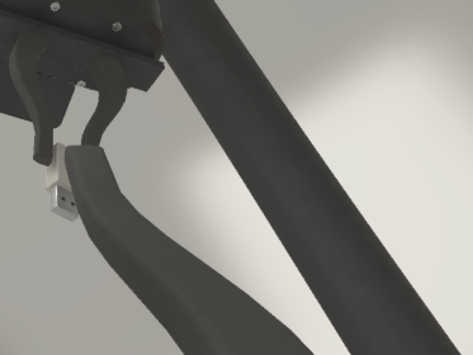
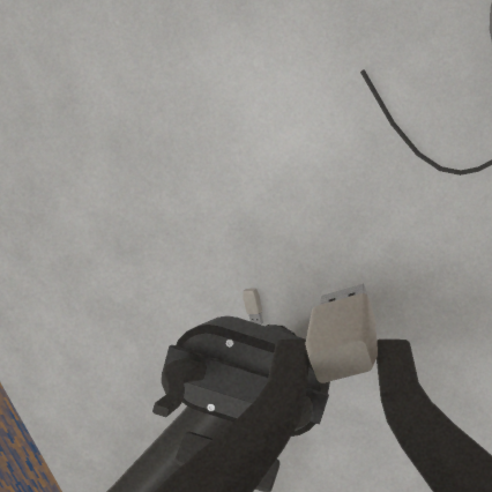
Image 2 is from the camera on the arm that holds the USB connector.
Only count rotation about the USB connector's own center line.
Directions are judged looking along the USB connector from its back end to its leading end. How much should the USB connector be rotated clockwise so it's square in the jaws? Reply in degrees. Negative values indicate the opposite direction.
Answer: +17
